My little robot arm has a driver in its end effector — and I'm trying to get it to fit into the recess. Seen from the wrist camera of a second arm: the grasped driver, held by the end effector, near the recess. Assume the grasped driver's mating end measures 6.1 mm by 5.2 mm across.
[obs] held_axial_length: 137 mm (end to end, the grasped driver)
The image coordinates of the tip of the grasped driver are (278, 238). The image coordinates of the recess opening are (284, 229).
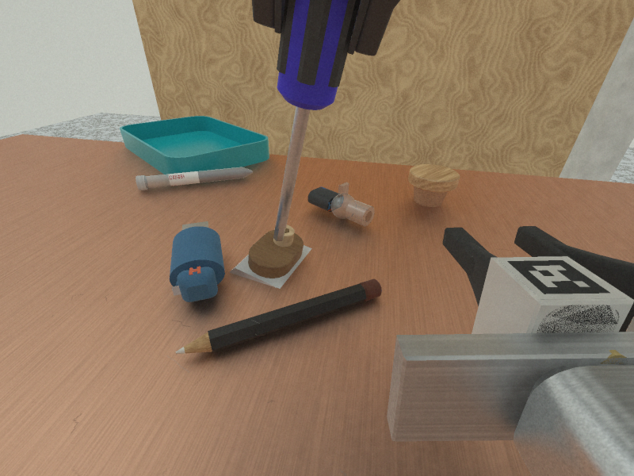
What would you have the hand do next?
Tilt the driver's tail end 3° left and 7° farther from the camera, pivoting on its tip. Roll it 19° counterclockwise, as seen from its tail end. Shift the driver 3 mm right and 10 mm farther from the camera. Then push it straight in.
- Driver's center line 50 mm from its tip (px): (293, 162)

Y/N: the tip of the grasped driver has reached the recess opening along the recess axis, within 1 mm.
Yes
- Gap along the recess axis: 1 mm
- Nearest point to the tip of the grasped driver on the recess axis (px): (284, 228)
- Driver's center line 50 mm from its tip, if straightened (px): (288, 155)
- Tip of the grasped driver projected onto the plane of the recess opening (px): (278, 239)
